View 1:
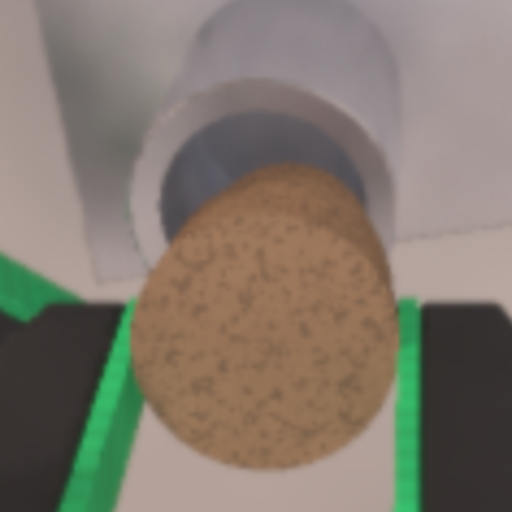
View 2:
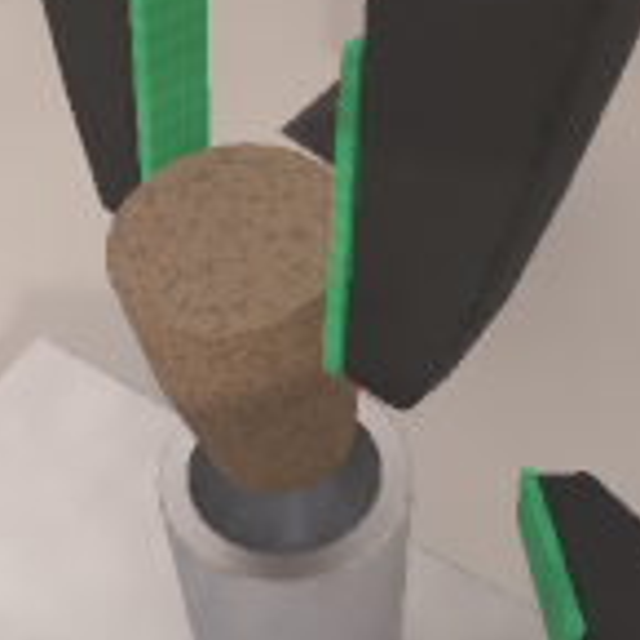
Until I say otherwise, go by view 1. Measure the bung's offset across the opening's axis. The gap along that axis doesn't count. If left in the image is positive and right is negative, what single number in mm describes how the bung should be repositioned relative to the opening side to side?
+3.2 mm
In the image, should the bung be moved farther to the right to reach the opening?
No
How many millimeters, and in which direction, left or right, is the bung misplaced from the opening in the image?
3.2 mm, right
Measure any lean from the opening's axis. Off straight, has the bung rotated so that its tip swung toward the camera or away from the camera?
Away from the camera
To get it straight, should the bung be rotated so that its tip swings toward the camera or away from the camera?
Toward the camera
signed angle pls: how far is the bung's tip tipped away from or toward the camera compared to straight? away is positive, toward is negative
+7°
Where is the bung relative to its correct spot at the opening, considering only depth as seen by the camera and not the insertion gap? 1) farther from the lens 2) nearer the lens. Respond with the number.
1
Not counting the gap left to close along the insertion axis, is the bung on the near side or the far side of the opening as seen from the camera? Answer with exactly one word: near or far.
far
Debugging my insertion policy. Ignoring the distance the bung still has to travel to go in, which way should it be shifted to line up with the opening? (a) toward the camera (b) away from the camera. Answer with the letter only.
a
